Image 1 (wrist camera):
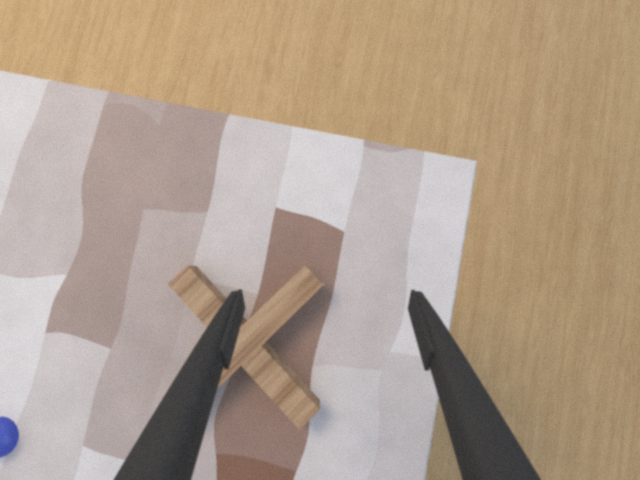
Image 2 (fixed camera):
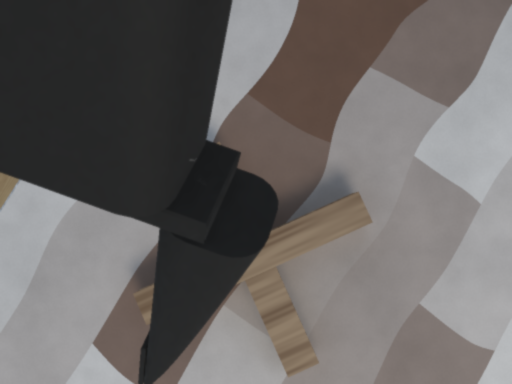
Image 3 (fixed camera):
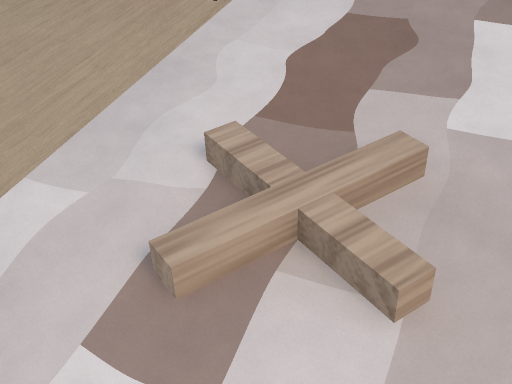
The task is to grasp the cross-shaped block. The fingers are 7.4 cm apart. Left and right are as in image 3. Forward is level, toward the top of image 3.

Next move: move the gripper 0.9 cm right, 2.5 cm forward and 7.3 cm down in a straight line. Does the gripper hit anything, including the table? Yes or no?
No
